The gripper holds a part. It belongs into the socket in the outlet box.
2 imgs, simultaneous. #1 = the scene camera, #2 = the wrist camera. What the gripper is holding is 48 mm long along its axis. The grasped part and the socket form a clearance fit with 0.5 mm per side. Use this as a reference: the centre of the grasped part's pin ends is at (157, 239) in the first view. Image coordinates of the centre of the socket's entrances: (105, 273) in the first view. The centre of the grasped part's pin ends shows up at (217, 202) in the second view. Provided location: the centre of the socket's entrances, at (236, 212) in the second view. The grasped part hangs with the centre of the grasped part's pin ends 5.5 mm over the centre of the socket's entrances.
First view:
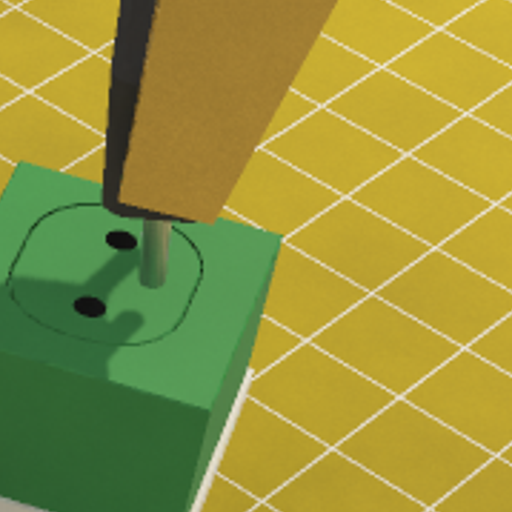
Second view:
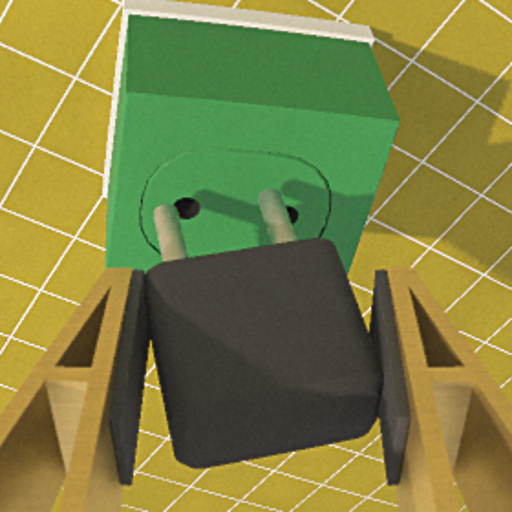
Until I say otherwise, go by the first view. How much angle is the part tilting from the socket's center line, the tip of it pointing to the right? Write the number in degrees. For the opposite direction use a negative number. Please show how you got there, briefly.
Tip at (157, 239)
10 mm back along its center line: (161, 194)
If it were straight, that would be at (168, 189)
The difference has a component of 6.3 px to the left
At about 6.35 px/mm, that's 6.3 / 6.35 = 1.0 mm
Its rear end leans asin(1.0 / 10) = 6° that way, so its tip points to the right
Answer: 6

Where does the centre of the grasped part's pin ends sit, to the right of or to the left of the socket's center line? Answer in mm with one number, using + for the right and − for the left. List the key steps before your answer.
Tip at (157, 239), socket at (105, 273)
Gap along the axis ≈ 5.5 mm
Pushed straight in, it lands at (151, 266)
Its miss has a component of 42.7 px to the right
Scale that way ≈ 6.21 px/mm
Offset = 42.7 / 6.21 = 6.9 mm
Answer: 6.9

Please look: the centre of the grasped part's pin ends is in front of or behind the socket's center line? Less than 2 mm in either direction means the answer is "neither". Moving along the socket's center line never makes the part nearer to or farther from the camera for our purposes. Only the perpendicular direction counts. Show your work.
The first view: tip at (157, 239), socket at (105, 273)
The second view: tip at (217, 202), socket at (236, 212)
Let g be the gap along the axis, d the offset away from the first view's camera, and s the offset to the right in the first view
s ≈ 6.9 mm
In the first view it looks 6.8 mm out along the axis: 0.79 g + 0.61 d - 0.01 s = 6.8
In the second view it looks -3.1 mm across the axis (right is positive): -0.99 d + 0.14 s = -3.1
Solving: g = 5.5 mm, d = 4.1 mm
Answer: behind

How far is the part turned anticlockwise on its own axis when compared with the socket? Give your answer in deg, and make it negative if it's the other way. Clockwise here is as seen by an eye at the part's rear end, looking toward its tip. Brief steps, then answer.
Across its tip, its midline runs from (144, 238) to (170, 240)
Matched to the socket, that would run from (144, 236) to (169, 242)
So it's rolled about 11° anticlockwise
Answer: 11

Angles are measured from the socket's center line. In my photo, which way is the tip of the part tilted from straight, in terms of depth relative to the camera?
Away from the camera

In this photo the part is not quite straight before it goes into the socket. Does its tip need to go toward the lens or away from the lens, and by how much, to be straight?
Toward the lens, 8°
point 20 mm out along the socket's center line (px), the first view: (127, 173)
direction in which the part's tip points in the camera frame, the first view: [0.07, 0.62, 0.78]
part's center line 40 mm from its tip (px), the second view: (269, 385)
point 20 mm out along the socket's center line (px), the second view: (245, 285)
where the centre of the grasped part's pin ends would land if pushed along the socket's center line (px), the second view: (215, 184)

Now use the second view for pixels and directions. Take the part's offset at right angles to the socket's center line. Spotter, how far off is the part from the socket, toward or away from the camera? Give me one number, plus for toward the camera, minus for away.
+7.3 mm

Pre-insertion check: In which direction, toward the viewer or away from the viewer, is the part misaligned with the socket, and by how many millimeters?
Toward the viewer, 7.3 mm
